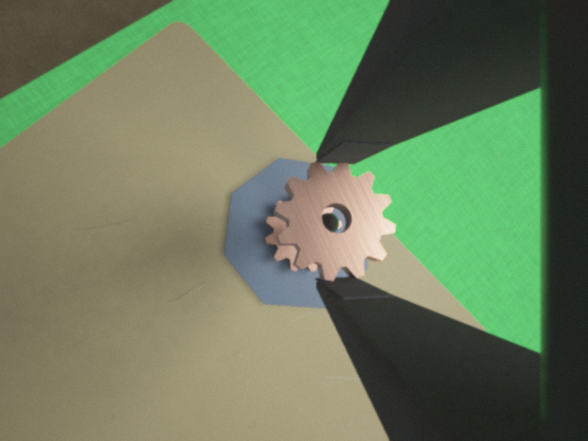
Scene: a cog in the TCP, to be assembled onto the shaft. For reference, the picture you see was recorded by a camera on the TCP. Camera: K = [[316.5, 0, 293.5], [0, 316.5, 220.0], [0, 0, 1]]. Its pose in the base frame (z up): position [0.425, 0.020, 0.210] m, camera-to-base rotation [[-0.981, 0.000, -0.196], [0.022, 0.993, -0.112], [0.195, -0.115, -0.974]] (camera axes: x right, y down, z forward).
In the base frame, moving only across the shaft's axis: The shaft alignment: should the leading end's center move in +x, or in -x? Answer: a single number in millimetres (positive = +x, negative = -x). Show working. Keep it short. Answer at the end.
Move down in the image ≈ 0.3 mm, along [-0.32, 0.95, 0.00]
Move away from the camera ≈ 3.3 mm, along [-0.95, -0.32, 0.00]
x: 0.3 × -0.32 + 3.3 × -0.95 = -3.2 mm
=> -3.2

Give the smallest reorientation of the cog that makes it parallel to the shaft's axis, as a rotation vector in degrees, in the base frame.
[-3, -3, 0]

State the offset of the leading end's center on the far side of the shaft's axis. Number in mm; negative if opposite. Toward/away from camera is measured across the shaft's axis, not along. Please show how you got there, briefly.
Leading end at (331, 221), shaft at (329, 223)
Gap along the axis ≈ 12.1 mm
Pushed straight on, it lands at (323, 224)
Its miss has a component of 6.5 px toward the camera
Scale that way ≈ 1.98 px/mm
Offset = 6.5 / 1.98 = 3.3 mm
=> -3.3

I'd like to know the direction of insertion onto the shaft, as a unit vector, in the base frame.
[0.00, 0.00, -1.00]

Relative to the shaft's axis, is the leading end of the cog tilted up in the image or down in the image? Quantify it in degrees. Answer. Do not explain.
Down, 4°
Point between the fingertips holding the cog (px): (335, 220)
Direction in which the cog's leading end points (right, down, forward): [-0.15, 0.17, 0.97]
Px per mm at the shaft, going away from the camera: 2.0
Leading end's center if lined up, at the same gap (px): (338, 220)
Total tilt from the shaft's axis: 4°
